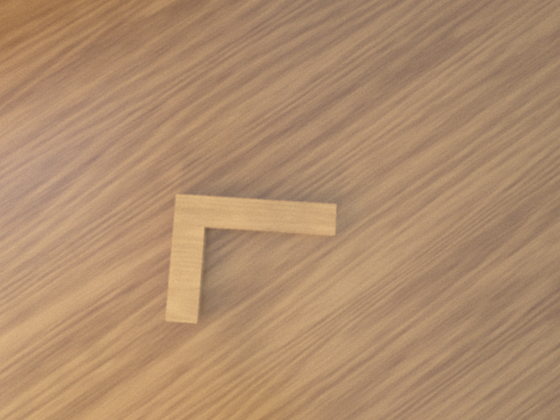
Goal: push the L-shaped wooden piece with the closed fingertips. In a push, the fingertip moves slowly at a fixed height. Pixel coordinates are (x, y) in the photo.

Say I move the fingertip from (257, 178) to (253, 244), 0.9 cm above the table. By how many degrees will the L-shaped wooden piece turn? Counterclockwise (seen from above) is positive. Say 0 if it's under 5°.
-23
